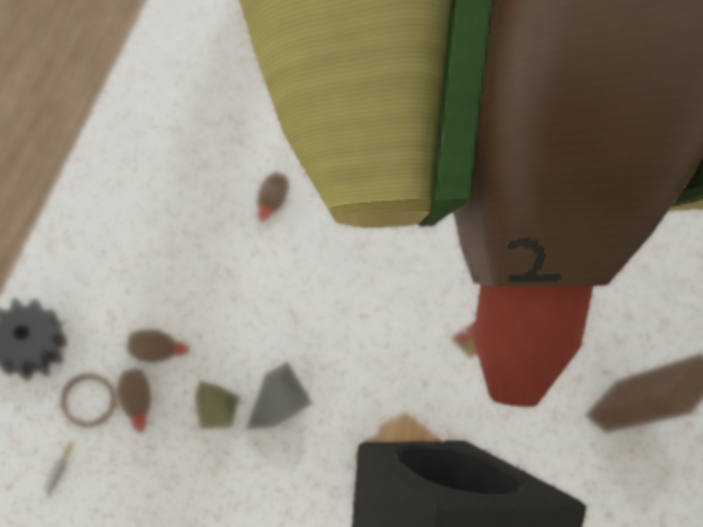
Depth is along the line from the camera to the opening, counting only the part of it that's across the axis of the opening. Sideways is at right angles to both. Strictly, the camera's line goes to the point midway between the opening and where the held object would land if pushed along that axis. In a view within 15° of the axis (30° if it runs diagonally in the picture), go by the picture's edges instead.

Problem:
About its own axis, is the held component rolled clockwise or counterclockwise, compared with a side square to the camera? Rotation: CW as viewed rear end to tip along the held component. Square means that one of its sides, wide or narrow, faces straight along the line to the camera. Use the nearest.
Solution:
Counterclockwise
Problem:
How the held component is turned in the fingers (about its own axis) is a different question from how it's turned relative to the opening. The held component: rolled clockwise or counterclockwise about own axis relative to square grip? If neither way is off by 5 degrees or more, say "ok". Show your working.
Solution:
Across its tip, its midline runs from (490, 399) to (534, 402)
Square in the fingers, that would run from (490, 399) to (534, 402)
So it's rolled about 0°
=> ok
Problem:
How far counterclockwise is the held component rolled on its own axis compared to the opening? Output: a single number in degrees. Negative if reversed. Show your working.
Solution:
Across its tip, its midline runs from (490, 399) to (534, 402)
Matched to the opening, that would run from (494, 401) to (530, 400)
So it's rolled about 23° clockwise
=> -23
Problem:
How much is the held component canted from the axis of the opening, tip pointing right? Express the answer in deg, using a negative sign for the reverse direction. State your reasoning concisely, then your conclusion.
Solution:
Tip at (512, 400)
20 mm back along its center line: (552, 161)
If it were straight, that would be at (549, 162)
The difference has a component of 3.2 px right
At about 15.77 px/mm, that's 3.2 / 15.77 = 0.2 mm
Its rear end leans asin(0.2 / 20) = 1° that way, so its tip points left
=> -1
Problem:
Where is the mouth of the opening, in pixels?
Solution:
(454, 466)
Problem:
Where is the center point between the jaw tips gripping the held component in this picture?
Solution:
(546, 211)
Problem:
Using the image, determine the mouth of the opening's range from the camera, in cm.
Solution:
5.4 cm
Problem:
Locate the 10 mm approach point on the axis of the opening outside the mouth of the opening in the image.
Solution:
(467, 363)
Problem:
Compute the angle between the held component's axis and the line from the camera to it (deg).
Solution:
78 degrees
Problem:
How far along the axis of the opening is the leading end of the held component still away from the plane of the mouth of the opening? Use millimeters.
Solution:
6.6 mm
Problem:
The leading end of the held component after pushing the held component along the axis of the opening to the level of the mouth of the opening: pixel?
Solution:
(501, 468)
